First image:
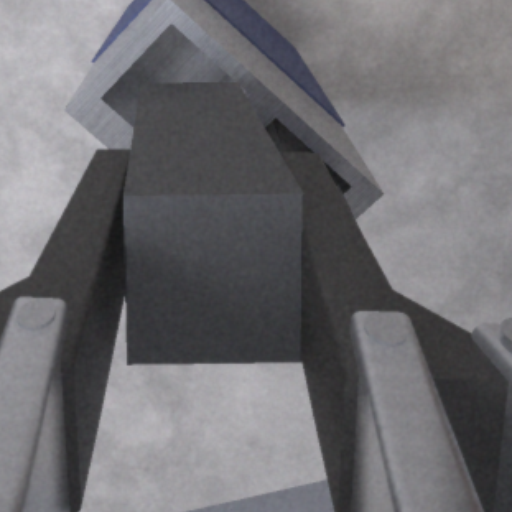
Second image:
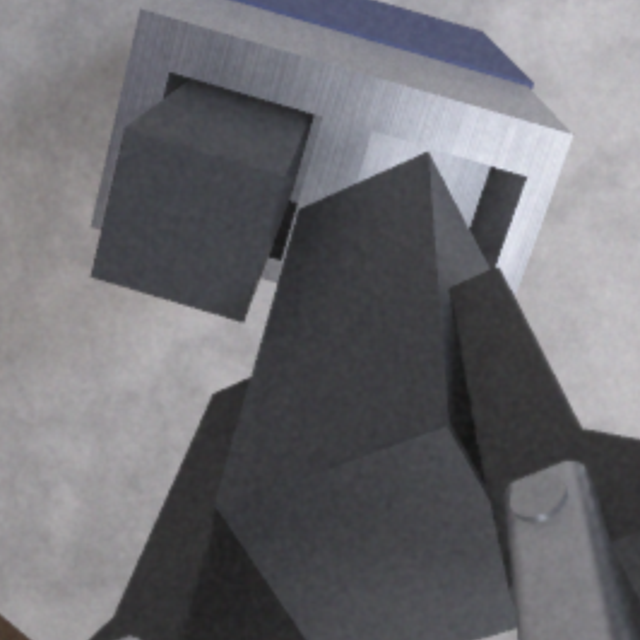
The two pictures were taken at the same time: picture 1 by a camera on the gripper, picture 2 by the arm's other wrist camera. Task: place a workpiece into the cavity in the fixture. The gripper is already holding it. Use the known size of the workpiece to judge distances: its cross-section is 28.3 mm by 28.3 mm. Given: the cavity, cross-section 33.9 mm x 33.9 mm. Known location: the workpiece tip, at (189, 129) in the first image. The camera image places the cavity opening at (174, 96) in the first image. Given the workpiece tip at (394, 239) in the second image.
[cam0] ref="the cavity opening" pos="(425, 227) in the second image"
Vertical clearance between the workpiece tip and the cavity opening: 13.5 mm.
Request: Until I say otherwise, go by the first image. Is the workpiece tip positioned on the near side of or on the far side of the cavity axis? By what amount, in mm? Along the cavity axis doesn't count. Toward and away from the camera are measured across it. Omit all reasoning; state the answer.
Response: Far side, 4.7 mm
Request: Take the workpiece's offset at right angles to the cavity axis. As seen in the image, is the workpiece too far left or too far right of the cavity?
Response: Too far right
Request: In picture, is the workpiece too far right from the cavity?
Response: Yes
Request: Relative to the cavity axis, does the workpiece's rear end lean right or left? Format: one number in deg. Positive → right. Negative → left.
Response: 3
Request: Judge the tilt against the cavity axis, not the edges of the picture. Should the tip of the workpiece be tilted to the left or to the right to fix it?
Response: The tip should be tilted to the right.
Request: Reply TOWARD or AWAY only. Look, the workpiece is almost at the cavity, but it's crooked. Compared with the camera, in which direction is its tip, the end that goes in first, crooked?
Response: AWAY
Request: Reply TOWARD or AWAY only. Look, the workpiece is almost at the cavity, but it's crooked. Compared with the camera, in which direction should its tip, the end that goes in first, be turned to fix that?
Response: TOWARD
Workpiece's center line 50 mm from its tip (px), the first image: (202, 207)
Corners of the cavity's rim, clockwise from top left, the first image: (171, 23), (250, 95), (177, 166), (100, 98)
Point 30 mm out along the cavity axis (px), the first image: (169, 136)
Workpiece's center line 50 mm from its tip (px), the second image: (390, 407)
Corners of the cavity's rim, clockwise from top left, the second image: (372, 131), (527, 176), (477, 319), (328, 275)
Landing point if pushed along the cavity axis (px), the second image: (394, 216)
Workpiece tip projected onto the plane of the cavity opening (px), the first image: (190, 112)
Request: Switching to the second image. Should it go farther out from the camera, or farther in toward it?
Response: Farther out from the camera, 2.9 mm.
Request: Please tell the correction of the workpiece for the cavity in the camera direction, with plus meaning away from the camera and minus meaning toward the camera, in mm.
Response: +2.9 mm
